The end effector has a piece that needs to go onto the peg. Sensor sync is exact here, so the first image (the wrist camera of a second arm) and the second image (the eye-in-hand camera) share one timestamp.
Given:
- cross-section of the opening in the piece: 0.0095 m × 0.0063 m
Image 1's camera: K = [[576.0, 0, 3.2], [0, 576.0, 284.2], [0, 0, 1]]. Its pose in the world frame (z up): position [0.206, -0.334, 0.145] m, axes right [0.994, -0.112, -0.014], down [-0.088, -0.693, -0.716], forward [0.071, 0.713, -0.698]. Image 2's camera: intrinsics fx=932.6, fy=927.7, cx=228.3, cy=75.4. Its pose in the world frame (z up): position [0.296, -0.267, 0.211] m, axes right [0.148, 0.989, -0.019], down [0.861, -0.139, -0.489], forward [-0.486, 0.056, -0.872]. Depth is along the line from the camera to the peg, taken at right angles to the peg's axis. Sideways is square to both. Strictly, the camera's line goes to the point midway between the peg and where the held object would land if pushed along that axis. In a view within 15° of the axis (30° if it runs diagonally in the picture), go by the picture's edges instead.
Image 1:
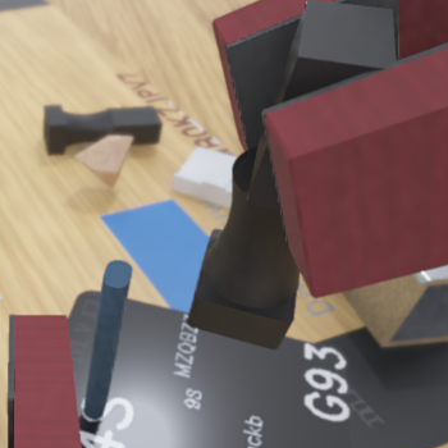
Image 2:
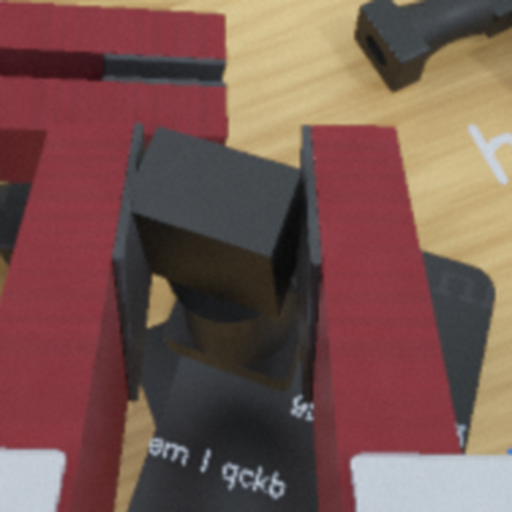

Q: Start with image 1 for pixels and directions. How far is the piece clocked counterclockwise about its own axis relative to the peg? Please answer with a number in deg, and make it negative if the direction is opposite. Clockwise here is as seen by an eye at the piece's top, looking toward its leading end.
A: -2
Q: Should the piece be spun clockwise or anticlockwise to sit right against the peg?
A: anticlockwise
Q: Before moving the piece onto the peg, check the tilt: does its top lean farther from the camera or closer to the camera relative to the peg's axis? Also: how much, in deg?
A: 4° closer
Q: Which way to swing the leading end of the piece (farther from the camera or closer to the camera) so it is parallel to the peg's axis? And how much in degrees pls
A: 4° closer
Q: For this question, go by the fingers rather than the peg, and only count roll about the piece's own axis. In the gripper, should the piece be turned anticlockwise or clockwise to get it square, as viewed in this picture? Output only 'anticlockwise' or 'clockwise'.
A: anticlockwise
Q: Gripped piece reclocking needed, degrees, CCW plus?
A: +20°
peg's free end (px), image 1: x=117, y=273
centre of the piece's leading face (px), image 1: x=238, y=300
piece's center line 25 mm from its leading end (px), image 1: x=278, y=200
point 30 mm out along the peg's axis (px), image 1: x=139, y=146
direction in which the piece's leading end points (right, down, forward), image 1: [0.04, 0.67, 0.74]
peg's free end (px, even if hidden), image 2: x=298, y=195
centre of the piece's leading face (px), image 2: x=245, y=322
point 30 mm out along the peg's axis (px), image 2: x=308, y=117
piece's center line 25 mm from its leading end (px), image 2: x=232, y=270
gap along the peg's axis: 2 mm
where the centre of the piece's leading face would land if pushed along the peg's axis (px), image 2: x=245, y=325
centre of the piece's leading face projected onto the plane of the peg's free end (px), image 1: x=235, y=307
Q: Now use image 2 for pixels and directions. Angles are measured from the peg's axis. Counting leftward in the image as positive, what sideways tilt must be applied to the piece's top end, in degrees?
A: -4°
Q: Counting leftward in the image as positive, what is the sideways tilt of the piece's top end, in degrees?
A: 4°
